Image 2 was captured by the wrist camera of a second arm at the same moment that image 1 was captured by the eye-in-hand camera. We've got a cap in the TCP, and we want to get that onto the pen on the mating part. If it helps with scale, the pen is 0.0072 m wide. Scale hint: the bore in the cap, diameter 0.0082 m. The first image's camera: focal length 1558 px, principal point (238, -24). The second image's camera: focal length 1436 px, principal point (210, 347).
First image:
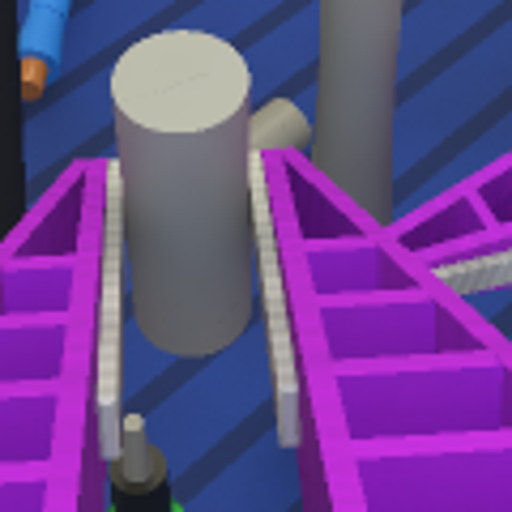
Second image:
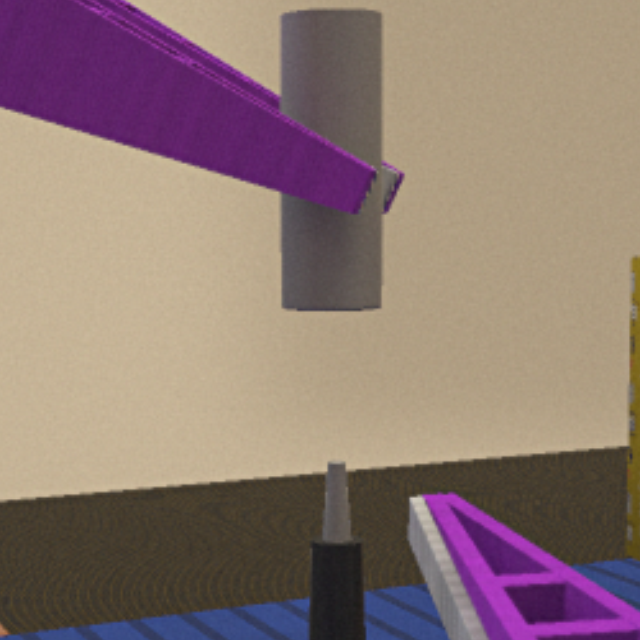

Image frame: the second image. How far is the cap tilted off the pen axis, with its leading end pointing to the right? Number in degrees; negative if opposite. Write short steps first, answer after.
Leading end at (331, 307)
30 mm back along its center line: (330, 46)
If it were straight, that would be at (330, 46)
The difference has a component of 0.0 px to the right
At about 8.81 px/mm, that's 0.0 / 8.81 = 0.0 mm
Its top leans asin(0.0 / 30) = 0° that way
Answer: 0
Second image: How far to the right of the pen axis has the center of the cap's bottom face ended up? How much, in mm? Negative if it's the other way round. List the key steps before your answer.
Leading end at (331, 307), pen at (336, 462)
Gap along the axis ≈ 19.4 mm
Pushed straight on, it lands at (331, 472)
Its miss has a component of 4.9 px to the left
Scale that way ≈ 8.39 px/mm
Offset = 4.9 / 8.39 = 0.6 mm
Answer: -0.6
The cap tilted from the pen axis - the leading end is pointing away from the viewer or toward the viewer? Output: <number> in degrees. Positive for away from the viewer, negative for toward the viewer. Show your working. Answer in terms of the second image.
If it were straight, the cap would be seen about 86° from end-on
It's seen about 86° from end-on
Its top leans 86 - 86 = 0°
Answer: 0
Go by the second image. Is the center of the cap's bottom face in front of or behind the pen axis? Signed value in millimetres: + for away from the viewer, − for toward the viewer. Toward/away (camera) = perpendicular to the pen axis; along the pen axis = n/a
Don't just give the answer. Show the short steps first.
The second image: leading end at (331, 307), pen at (336, 462)
The first image: leading end at (192, 307), pen at (132, 422)
Let g be the gap along the axis, d the offset away from the second image's camera, and s the offset to the right in the second image
s ≈ -0.6 mm
In the second image it looks 17.9 mm out along the axis: 0.98 g + 0.17 d = 17.9
In the first image it looks 7.2 mm across the axis (right is positive): -0.99 d - 0.14 s = 7.2
Solving: g = 19.5 mm, d = -7.2 mm
Answer: -7.2
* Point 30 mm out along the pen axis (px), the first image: (114, 256)
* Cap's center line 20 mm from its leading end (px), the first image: (185, 180)
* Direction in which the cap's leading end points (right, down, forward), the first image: [0.01, 0.72, 0.69]
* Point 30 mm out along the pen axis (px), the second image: (336, 216)
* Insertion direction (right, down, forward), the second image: [0.01, 1.00, 0.09]
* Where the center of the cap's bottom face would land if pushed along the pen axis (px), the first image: (198, 410)
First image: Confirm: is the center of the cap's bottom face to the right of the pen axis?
Yes
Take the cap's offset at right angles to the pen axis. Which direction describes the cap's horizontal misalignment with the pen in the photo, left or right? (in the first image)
Right
